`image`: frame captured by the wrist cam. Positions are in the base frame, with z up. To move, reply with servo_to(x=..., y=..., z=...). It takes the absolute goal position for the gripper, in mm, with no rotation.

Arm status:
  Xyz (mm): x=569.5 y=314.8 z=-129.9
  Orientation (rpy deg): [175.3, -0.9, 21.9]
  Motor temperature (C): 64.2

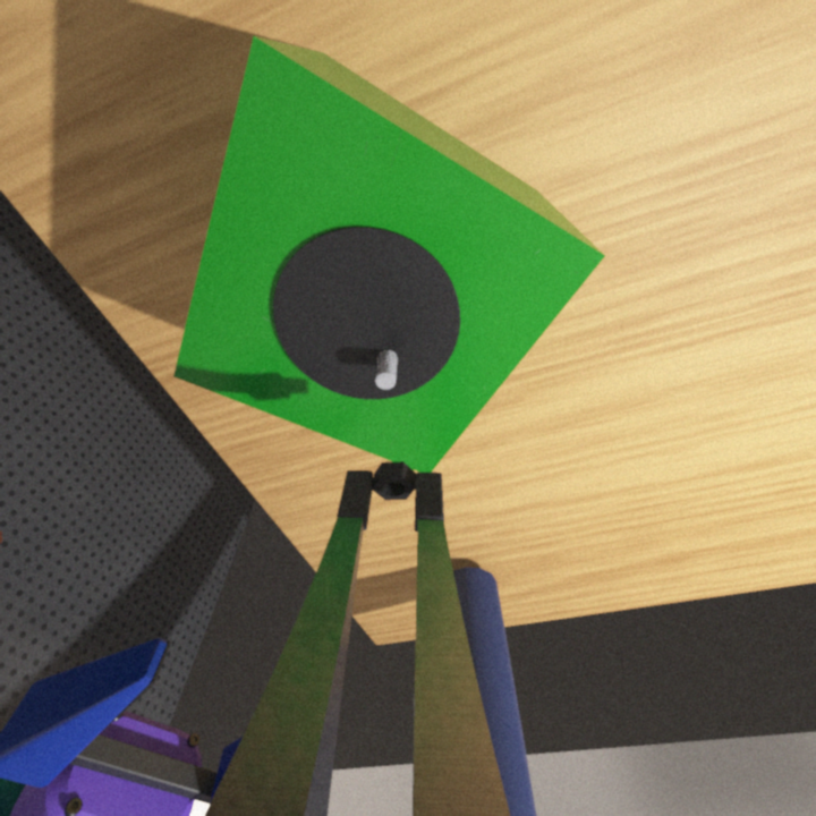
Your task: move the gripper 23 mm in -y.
servo_to(x=569.5, y=291.8, z=-129.9)
